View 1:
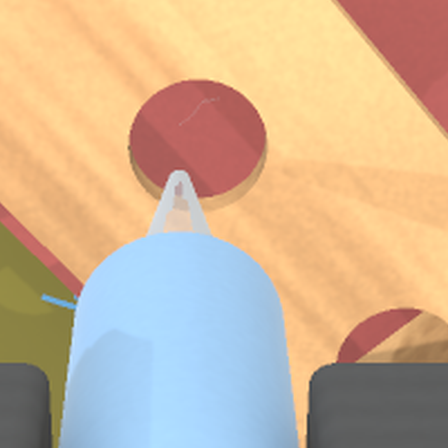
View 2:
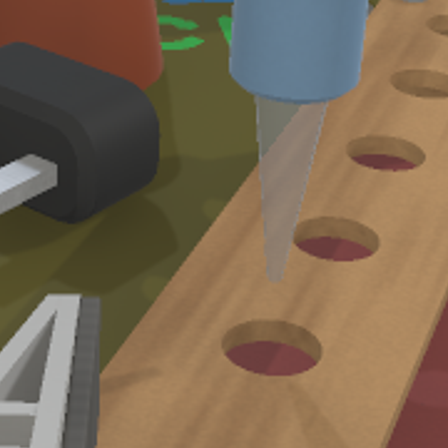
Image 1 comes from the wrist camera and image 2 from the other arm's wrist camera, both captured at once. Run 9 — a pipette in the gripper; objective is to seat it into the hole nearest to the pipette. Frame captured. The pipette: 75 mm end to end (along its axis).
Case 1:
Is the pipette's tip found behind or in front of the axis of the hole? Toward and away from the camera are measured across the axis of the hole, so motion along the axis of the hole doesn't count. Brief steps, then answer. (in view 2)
View 2: leading end at (274, 278), hole at (271, 346)
View 1: leading end at (179, 179), hole at (197, 147)
Let g be the gap along the axis, d the offset away from view 2's camera, and s the offset to the right in view 2
s ≈ -0.5 mm
In view 2 it looks 8.3 mm out along the axis: 0.83 g + 0.55 d = 8.3
In view 1 it looks -1.6 mm across the axis (right is positive): -0.81 d + 0.58 s = -1.6
Solving: g = 8.9 mm, d = 1.6 mm
Final answer: behind
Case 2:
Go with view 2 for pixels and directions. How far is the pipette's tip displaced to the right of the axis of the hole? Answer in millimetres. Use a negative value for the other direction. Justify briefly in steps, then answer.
Leading end at (274, 278), hole at (271, 346)
Gap along the axis ≈ 8.8 mm
Pushed straight in, it lands at (268, 339)
Its miss has a component of 4.0 px to the left
Scale that way ≈ 8.11 px/mm
Offset = 4.0 / 8.11 = 0.5 mm
Final answer: -0.5
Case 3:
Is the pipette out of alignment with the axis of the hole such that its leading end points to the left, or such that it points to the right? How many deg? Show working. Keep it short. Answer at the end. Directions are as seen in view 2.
Leading end at (274, 278)
30 mm back along its center line: (296, 48)
If it were straight, that would be at (296, 48)
The difference has a component of 0.1 px to the right
At about 9.0 px/mm, that's 0.1 / 9.0 = 0.0 mm
Its rear end leans asin(0.0 / 30) = 0° that way
Final answer: 0°
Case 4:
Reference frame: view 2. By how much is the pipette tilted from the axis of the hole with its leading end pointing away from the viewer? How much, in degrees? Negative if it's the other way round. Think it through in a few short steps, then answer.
If it were straight, the pipette would be seen about 59° from end-on
It's seen about 59° from end-on
Its rear end leans 59 - 59 = 0°
Final answer: 0
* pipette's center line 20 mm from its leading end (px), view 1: (179, 283)
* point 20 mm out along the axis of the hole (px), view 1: (200, 240)
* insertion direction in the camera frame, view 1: [0.00, -0.55, 0.84]
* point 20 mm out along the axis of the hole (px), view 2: (285, 204)
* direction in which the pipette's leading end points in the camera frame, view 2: [-0.04, 0.87, 0.49]
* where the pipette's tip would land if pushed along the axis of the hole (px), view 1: (179, 141)
